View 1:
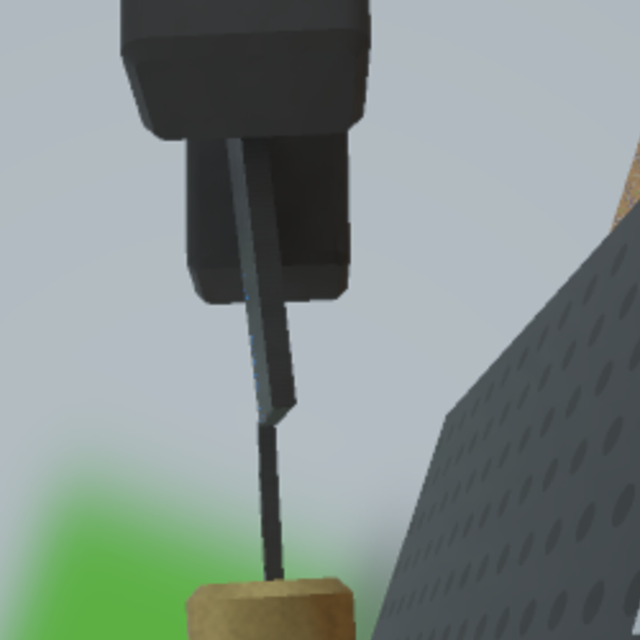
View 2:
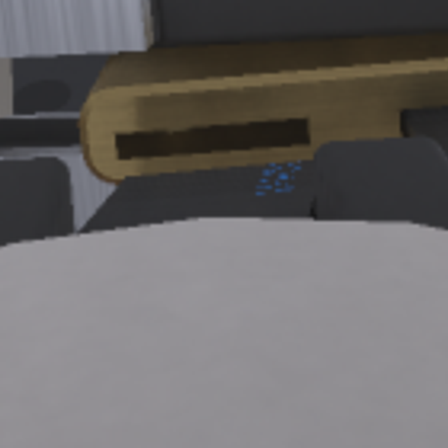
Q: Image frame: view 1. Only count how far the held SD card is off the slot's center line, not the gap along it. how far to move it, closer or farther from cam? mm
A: closer, 1.9 mm

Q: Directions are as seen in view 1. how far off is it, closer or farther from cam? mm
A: farther, 1.9 mm

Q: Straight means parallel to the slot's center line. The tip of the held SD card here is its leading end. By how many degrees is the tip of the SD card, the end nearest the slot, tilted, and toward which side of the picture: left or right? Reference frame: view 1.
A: 3° to the right

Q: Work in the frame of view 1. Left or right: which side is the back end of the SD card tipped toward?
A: Left

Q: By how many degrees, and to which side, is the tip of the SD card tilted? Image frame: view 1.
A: 3° to the right

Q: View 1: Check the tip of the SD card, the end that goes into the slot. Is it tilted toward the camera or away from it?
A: Away from it
